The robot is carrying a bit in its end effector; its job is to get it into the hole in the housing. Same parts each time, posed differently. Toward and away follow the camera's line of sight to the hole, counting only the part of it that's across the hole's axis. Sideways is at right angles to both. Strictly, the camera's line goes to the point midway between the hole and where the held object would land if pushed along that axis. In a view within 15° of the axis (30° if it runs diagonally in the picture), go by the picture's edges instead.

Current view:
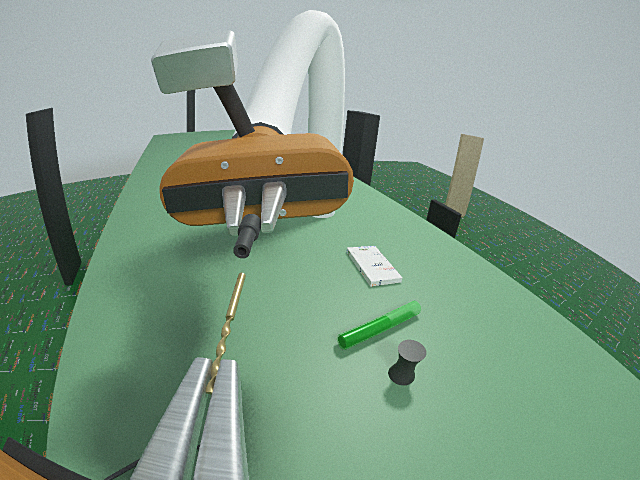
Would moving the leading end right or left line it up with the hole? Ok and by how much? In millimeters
Left, 3.4 mm

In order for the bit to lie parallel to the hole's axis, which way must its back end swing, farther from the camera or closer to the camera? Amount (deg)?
0°

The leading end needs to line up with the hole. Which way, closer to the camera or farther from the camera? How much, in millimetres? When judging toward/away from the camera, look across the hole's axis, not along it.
Closer, 7.4 mm
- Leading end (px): [242, 275]
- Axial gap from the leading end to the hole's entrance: 6.0 mm

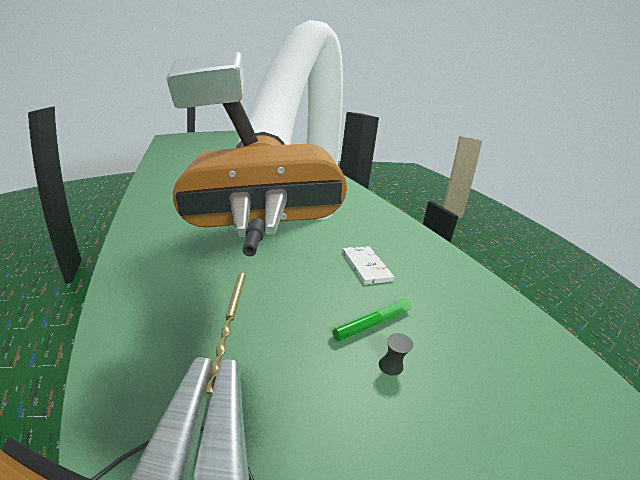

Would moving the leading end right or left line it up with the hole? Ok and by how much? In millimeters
Left, 0.2 mm

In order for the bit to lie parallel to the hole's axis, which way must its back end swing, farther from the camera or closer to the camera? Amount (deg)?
0°

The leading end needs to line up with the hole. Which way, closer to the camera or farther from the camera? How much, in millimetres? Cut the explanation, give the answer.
Farther, 5.2 mm
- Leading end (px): [242, 275]
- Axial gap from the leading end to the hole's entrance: 26.7 mm

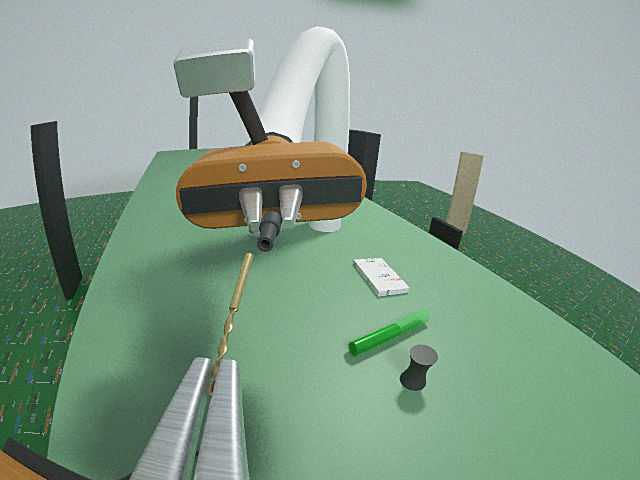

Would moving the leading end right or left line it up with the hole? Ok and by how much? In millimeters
Right, 4.8 mm

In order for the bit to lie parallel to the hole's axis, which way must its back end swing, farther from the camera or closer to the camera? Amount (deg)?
Closer, 19°
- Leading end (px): [249, 255]
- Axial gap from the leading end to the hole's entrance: 12.2 mm

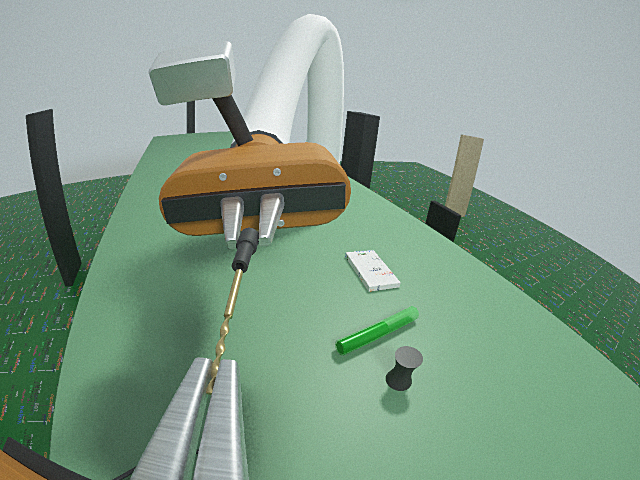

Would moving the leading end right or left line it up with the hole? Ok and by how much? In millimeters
Left, 0.6 mm

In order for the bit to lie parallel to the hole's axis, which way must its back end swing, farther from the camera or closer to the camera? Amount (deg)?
Closer, 2°

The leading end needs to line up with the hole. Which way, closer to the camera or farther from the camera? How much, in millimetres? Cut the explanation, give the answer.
Farther, 1.1 mm
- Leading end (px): [239, 271]
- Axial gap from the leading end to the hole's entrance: 4.7 mm
